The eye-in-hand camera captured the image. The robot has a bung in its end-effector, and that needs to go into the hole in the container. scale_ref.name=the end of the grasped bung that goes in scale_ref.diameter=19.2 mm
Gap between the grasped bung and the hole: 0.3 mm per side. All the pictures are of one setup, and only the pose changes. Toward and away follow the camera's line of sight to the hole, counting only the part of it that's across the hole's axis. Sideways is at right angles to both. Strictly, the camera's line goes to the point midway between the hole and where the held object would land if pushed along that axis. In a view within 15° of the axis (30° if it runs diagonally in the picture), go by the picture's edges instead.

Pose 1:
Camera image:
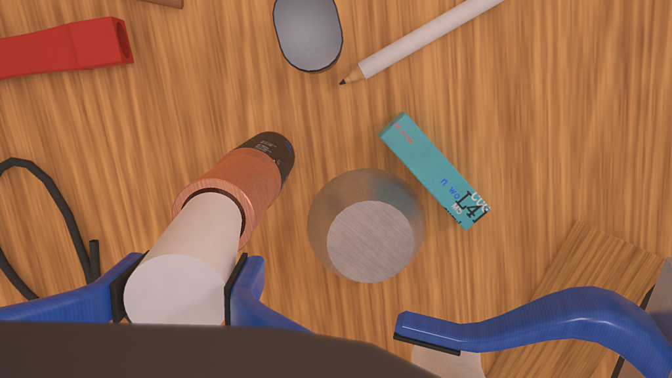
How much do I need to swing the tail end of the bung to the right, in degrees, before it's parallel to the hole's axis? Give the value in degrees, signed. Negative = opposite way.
-6.2
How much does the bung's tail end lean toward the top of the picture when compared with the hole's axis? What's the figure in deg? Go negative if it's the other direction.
-3.5
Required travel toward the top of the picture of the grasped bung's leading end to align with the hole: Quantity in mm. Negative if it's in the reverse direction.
0
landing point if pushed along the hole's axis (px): x=212, y=219
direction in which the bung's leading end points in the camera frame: [-0.11, -0.28, 0.95]

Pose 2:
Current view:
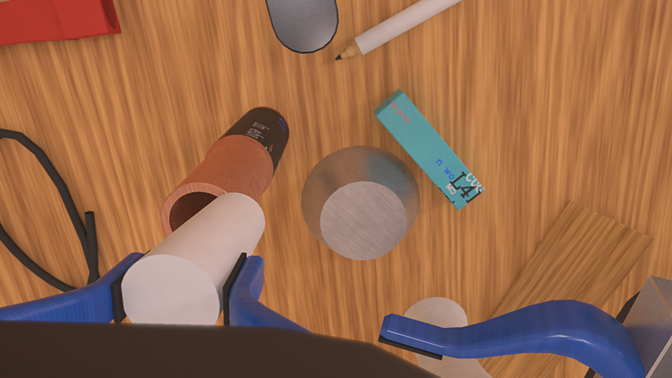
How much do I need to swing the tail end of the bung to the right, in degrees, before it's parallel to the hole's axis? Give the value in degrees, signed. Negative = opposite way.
5.5
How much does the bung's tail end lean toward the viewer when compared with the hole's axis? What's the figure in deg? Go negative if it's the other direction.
0.4
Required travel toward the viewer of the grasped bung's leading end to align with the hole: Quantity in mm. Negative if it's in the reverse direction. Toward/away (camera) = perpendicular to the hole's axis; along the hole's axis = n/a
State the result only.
-7
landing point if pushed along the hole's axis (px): x=236, y=219
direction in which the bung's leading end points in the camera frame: [0.08, -0.28, 0.96]

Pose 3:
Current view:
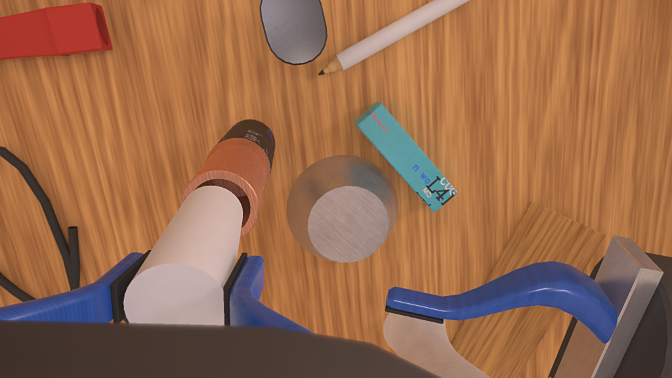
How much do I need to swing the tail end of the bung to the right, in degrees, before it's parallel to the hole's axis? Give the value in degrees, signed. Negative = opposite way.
-2.6
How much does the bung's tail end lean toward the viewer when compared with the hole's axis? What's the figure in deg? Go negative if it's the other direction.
-5.1
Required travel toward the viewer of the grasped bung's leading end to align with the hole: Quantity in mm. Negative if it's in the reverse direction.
-2
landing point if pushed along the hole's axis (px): x=219, y=200
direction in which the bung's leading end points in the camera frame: [-0.10, -0.36, 0.93]

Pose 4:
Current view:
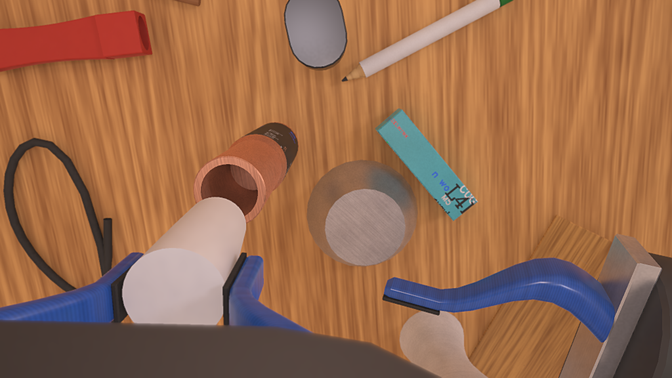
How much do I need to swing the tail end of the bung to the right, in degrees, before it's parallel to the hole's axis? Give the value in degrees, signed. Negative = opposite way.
-4.3
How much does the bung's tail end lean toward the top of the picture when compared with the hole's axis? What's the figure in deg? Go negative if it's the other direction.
-0.2
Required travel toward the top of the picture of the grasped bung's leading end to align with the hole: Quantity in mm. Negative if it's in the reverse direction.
5
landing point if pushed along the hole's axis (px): x=232, y=206
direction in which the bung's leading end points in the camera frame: [-0.08, -0.23, 0.97]

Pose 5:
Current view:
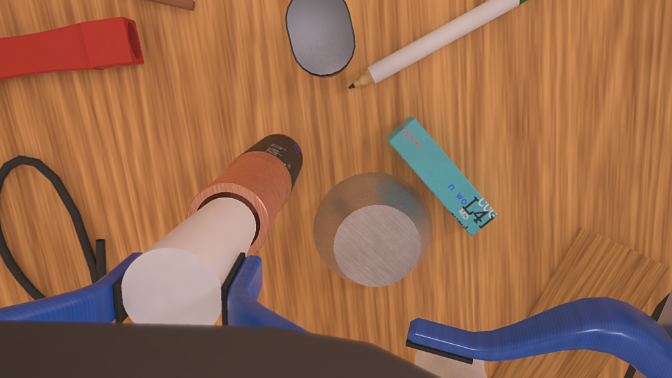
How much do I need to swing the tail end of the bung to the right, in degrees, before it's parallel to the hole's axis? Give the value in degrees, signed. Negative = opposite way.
0.1
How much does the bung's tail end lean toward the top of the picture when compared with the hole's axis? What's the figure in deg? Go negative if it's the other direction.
0.0
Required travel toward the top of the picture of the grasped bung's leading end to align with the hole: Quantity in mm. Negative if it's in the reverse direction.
0
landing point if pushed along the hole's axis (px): x=227, y=224
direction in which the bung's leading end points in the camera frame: [0.00, -0.23, 0.97]

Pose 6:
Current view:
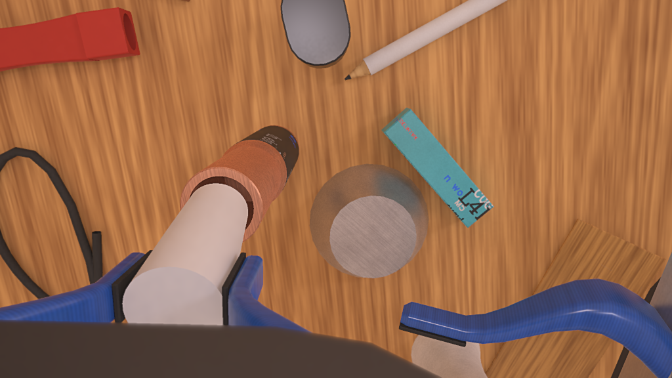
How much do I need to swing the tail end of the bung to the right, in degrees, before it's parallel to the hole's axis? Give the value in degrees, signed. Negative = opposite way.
-2.8
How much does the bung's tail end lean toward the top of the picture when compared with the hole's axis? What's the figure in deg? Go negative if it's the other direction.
-10.0
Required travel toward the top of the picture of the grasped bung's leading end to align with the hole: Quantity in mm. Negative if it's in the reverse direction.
0
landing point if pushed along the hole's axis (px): x=220, y=208
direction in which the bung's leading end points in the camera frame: [-0.05, -0.39, 0.92]

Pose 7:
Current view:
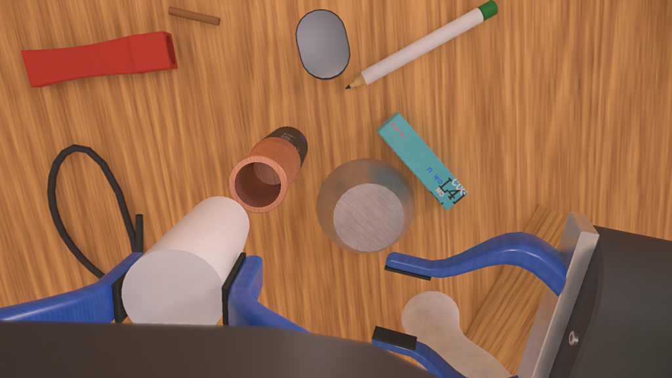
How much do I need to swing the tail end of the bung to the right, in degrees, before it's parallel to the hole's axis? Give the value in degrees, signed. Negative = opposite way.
-2.8
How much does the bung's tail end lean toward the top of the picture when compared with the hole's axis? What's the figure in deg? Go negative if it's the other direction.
-0.9
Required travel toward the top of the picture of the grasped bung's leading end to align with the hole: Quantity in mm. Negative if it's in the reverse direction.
0
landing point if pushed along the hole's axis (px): x=253, y=184
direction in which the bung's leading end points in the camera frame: [-0.05, -0.24, 0.97]
